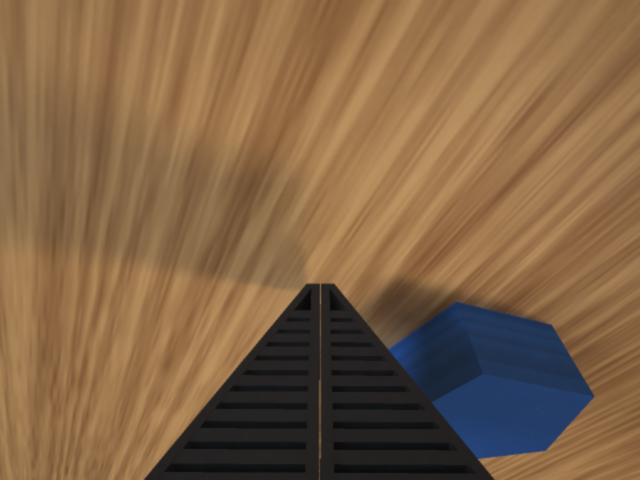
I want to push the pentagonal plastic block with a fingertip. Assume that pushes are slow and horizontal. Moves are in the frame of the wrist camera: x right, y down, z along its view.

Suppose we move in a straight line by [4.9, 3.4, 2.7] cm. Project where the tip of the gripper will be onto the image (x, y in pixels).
[454, 383]

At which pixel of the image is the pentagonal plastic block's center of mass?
[474, 388]

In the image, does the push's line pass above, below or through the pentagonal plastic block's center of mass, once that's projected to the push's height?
Below it

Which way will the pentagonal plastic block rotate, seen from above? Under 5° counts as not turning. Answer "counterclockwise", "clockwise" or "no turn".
counterclockwise
